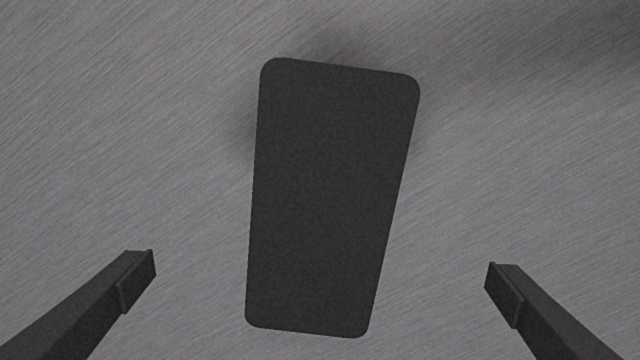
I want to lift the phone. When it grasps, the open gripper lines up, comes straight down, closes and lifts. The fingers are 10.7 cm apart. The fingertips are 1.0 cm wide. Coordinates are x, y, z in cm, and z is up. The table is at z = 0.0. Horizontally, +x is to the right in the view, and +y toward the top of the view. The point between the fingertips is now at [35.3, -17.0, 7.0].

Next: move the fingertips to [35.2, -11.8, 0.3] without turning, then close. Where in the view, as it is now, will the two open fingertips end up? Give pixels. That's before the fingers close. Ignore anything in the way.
[203, 81] and [438, 89]

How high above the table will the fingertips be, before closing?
0.3 cm

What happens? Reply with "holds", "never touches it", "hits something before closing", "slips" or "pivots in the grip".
holds

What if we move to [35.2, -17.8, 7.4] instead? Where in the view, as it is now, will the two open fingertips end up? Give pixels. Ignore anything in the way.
[150, 292] and [485, 304]

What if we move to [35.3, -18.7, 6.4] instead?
[170, 294] and [470, 305]

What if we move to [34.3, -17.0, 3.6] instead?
[169, 216] and [426, 225]

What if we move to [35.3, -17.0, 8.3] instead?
[133, 287] and [506, 301]
